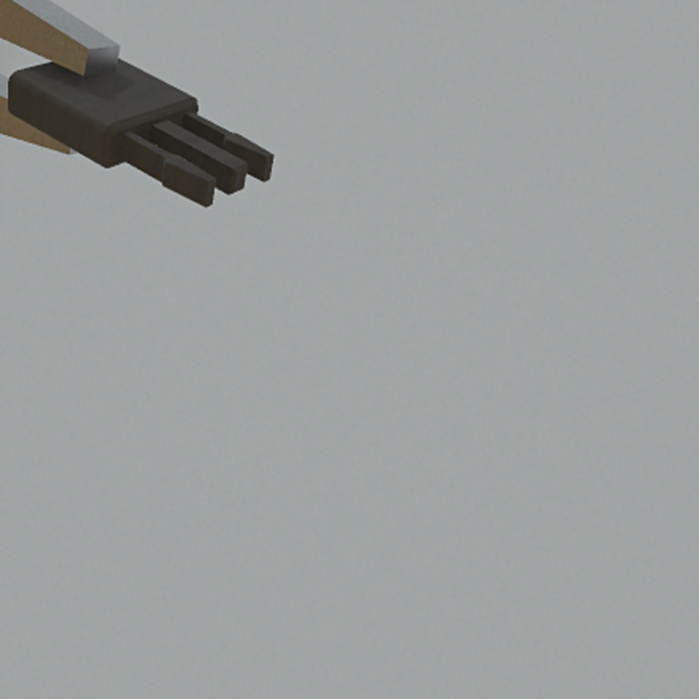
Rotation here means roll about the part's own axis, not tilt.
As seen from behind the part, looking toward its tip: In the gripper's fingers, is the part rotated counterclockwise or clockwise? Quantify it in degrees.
10° clockwise
